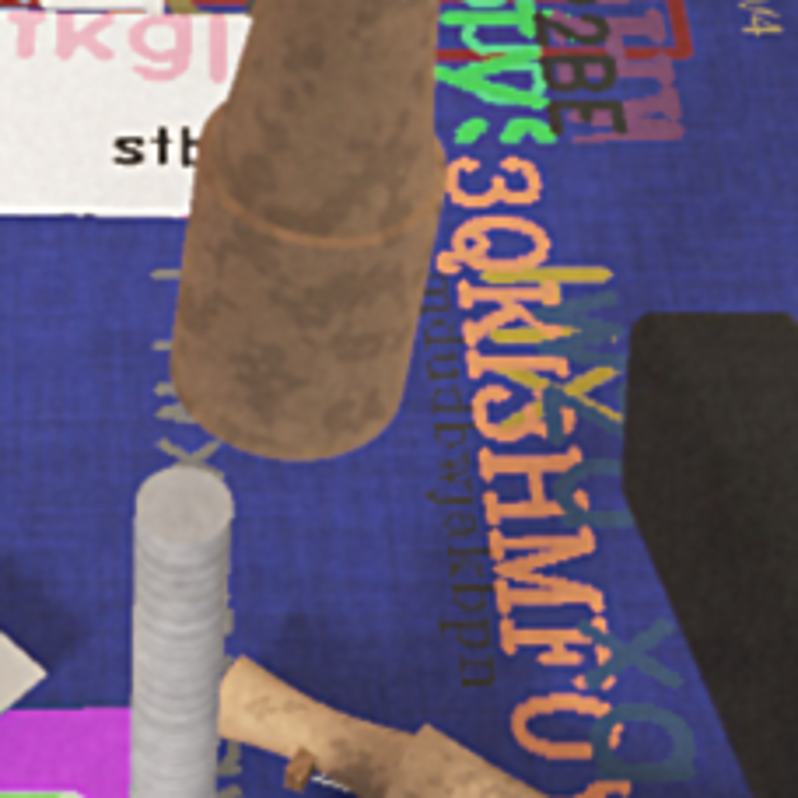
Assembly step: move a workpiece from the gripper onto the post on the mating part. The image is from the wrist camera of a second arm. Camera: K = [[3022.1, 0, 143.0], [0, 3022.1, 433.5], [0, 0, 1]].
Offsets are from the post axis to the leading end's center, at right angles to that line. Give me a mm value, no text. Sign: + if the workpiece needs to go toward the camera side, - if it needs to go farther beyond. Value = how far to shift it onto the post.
-7.1

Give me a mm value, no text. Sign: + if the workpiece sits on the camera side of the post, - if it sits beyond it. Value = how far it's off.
7.1

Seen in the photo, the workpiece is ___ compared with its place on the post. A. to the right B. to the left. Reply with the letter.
A

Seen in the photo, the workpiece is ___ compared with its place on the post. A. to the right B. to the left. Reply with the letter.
A

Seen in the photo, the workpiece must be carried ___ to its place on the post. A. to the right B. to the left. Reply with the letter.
B

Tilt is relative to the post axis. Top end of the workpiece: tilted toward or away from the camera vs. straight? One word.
away

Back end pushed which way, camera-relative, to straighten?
Toward the camera.

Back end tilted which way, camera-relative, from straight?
Away from the camera.

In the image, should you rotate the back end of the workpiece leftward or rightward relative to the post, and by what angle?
Leftward, 3.5°
